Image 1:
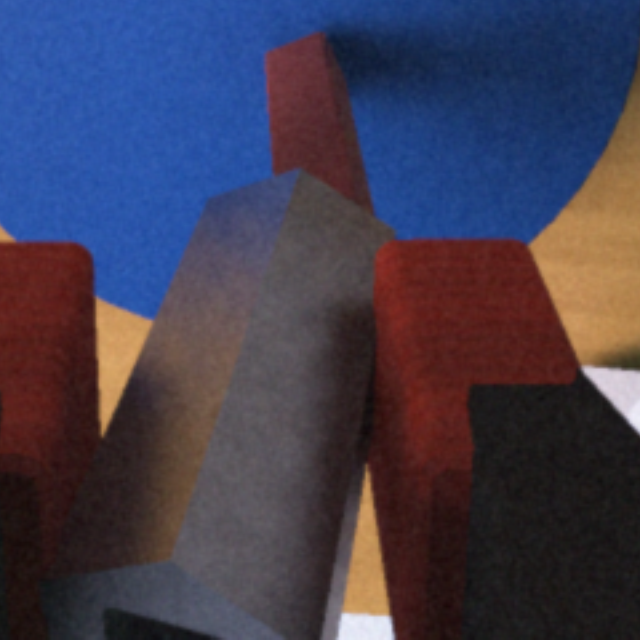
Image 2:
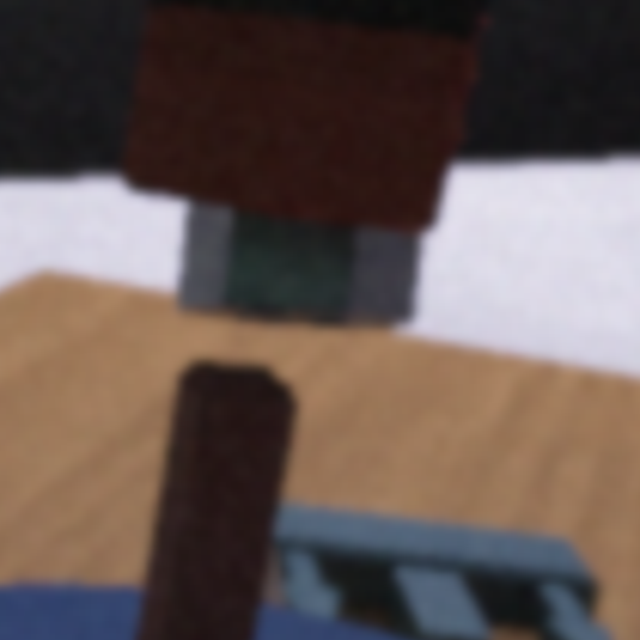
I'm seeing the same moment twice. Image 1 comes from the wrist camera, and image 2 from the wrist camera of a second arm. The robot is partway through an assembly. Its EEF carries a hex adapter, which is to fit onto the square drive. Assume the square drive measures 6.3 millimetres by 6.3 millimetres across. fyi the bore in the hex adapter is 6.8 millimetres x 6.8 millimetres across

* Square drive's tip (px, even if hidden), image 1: (332, 253)
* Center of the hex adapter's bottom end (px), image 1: (300, 254)
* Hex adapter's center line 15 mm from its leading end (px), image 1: (244, 445)
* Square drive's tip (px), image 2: (241, 370)
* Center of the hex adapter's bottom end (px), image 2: (292, 319)
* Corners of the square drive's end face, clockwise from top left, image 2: (190, 357), (269, 362), (293, 385), (211, 379)
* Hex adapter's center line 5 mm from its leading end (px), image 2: (300, 240)
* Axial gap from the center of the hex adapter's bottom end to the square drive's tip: 3 mm
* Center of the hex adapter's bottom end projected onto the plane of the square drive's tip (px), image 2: (283, 368)
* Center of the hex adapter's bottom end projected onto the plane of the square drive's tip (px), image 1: (297, 225)

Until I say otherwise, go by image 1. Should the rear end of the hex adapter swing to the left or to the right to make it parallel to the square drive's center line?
Right

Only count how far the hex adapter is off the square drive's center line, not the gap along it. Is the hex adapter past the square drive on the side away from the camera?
No

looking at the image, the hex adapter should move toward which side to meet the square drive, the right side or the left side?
the right side

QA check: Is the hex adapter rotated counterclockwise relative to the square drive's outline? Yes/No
No

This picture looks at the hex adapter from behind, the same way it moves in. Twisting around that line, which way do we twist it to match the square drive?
Counterclockwise.

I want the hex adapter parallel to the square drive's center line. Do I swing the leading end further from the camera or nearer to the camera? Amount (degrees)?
3.7° further

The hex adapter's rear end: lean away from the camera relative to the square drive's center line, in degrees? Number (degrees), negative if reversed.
3.7
